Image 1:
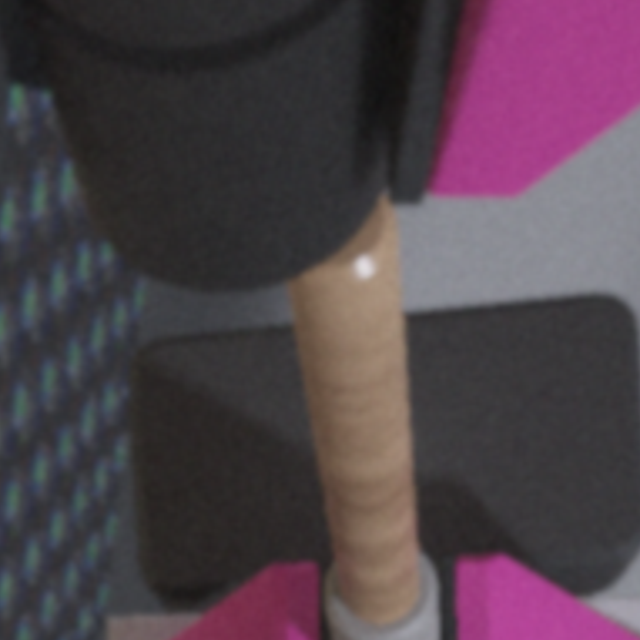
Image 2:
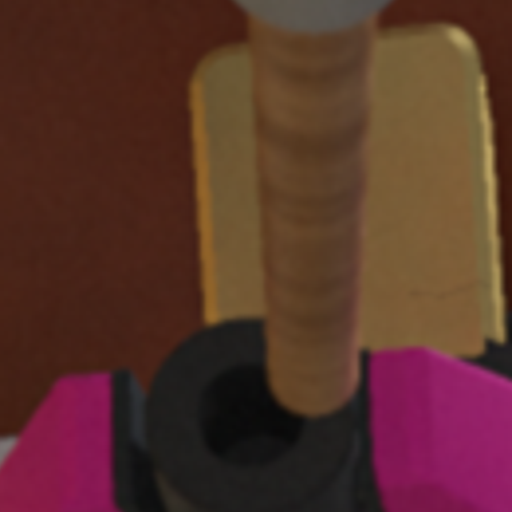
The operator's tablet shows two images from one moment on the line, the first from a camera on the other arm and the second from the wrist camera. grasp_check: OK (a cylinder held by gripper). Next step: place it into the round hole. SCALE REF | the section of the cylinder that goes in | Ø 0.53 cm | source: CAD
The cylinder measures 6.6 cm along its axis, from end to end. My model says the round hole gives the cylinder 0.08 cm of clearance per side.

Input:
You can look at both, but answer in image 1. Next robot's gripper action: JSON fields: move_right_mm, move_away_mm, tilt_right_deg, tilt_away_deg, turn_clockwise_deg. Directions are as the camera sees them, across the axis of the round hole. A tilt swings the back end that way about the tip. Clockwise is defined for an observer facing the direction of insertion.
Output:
{"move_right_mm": -4.0, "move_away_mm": 0.7, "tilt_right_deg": -2, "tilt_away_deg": 0, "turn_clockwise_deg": 0}
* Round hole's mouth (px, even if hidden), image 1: x=234, y=152
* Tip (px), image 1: x=337, y=223
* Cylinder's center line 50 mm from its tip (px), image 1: x=384, y=620
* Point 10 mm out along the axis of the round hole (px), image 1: x=254, y=282
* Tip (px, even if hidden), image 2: x=313, y=376
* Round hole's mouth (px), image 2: x=250, y=415
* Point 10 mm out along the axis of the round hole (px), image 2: x=239, y=352
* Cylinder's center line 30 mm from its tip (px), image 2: x=312, y=124
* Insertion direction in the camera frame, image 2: [0.00, 0.20, 0.98]
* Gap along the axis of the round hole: 5.2 mm
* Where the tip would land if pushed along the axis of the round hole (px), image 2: x=316, y=407
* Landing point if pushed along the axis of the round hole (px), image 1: x=332, y=151
